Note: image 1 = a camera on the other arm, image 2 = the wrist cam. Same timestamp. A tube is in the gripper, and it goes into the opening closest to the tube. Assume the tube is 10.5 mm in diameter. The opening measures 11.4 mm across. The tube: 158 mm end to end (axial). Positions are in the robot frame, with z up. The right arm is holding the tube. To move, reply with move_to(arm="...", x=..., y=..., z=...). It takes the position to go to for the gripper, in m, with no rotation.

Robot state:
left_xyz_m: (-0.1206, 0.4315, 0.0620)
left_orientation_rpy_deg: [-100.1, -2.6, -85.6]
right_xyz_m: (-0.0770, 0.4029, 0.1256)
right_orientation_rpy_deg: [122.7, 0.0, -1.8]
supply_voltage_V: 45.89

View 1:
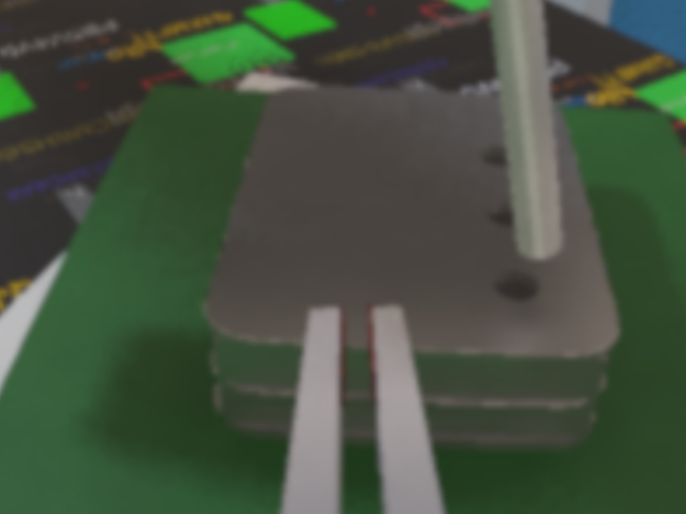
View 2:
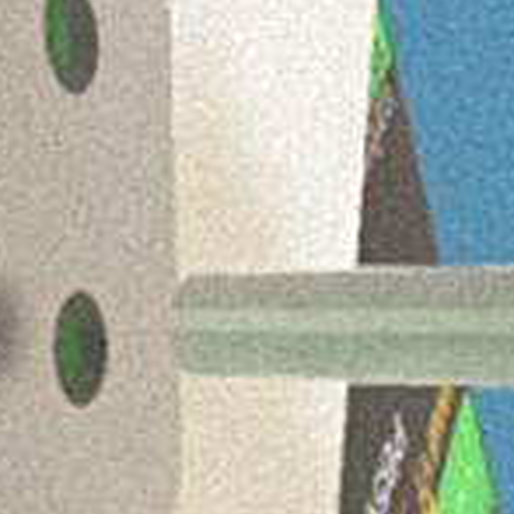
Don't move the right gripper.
move_to(arm="right", x=-0.0770, y=0.4029, z=0.1256)
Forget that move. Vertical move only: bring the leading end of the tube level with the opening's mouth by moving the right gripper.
move_to(arm="right", x=-0.0770, y=0.4029, z=0.1148)
